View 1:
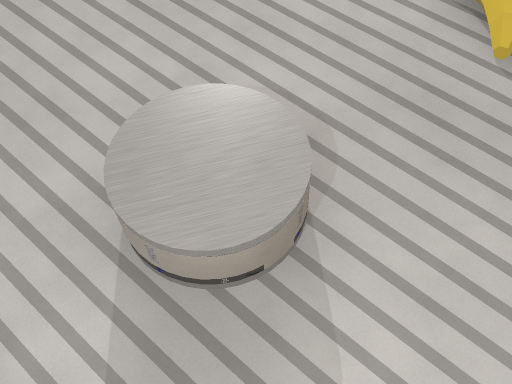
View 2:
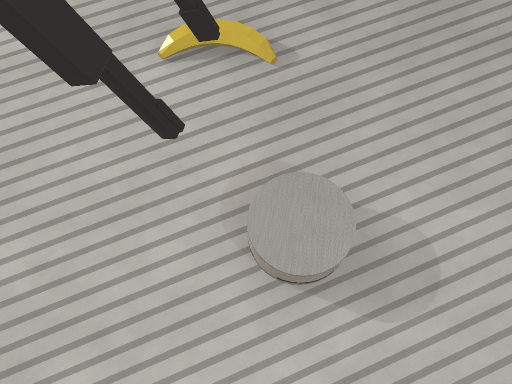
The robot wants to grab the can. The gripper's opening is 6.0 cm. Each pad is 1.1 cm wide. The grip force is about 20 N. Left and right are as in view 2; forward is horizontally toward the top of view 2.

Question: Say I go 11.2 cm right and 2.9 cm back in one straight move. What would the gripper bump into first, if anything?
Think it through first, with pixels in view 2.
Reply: Path of the gripper's tip: (192, 81) to (392, 124)
Height above the table: 15.3 cm to 15.3 cm
Nothing is in the way.
Answer: Nothing
